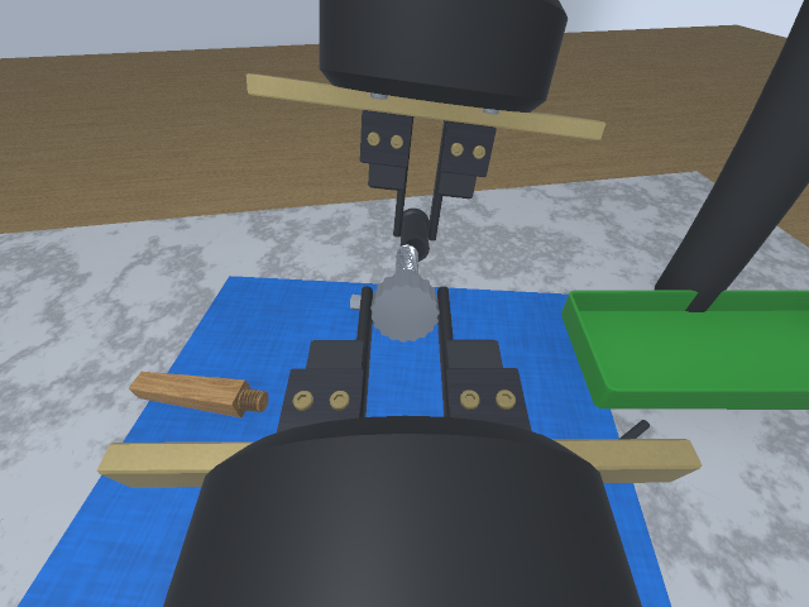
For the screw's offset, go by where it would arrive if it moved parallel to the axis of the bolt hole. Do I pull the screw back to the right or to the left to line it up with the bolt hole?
right
